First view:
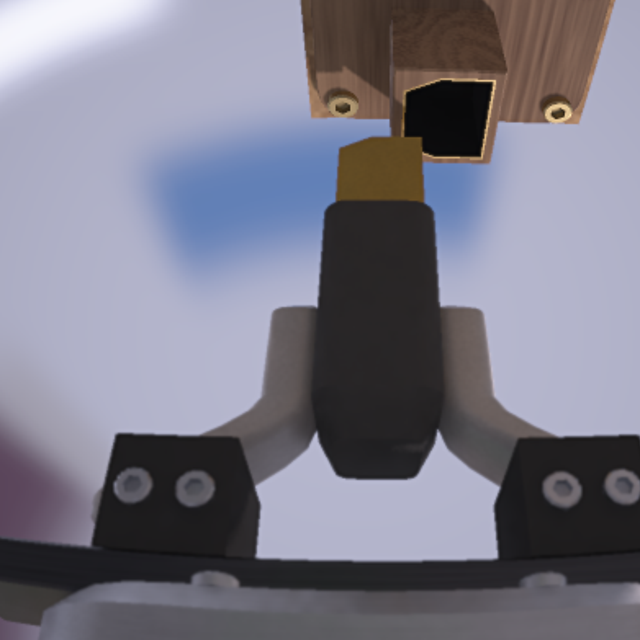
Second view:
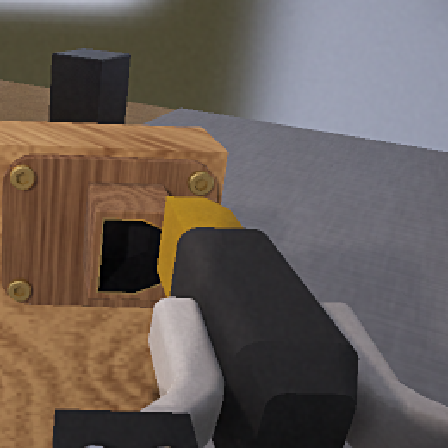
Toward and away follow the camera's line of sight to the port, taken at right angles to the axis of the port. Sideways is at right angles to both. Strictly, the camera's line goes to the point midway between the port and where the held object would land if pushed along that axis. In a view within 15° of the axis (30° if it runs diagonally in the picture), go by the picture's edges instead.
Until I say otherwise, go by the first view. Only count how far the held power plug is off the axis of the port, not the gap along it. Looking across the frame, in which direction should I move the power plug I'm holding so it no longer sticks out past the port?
To the right.

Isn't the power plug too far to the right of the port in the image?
No

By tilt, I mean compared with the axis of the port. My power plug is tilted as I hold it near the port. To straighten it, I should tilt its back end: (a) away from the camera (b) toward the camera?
a

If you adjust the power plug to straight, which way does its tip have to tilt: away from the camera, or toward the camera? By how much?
Toward the camera, 4 degrees

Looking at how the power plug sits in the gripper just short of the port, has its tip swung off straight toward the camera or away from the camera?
Its tip has swung 4° away from the camera.

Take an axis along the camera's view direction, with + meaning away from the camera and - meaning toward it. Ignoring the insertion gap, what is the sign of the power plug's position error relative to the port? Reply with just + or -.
+
